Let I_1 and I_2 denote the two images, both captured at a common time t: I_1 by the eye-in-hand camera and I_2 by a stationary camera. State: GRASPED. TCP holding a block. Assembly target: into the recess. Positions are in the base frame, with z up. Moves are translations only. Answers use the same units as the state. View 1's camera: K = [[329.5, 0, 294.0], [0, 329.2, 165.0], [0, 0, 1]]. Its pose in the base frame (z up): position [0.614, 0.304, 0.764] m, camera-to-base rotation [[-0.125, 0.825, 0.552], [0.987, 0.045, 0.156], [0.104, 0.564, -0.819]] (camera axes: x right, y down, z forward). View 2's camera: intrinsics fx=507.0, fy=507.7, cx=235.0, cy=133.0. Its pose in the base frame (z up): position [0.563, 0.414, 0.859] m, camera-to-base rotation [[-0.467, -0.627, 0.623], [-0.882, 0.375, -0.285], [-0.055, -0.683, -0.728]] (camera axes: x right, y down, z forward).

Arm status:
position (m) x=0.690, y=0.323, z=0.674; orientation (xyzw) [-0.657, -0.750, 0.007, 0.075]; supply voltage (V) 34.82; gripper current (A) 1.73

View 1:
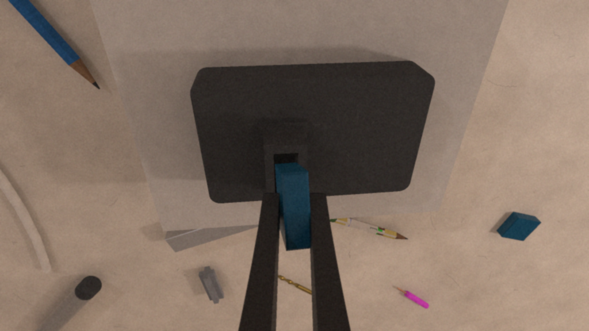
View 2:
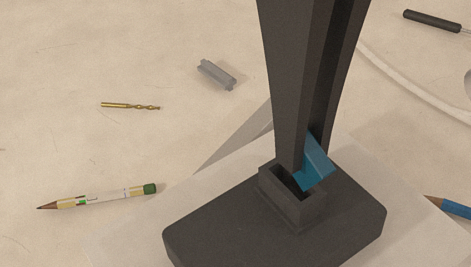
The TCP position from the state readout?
x=0.690, y=0.323, z=0.674

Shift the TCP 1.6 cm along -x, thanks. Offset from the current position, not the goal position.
x=-0.016, y=0.000, z=0.000

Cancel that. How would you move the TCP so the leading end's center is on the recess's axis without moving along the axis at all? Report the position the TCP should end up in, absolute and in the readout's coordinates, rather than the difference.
x=0.692, y=0.324, z=0.674
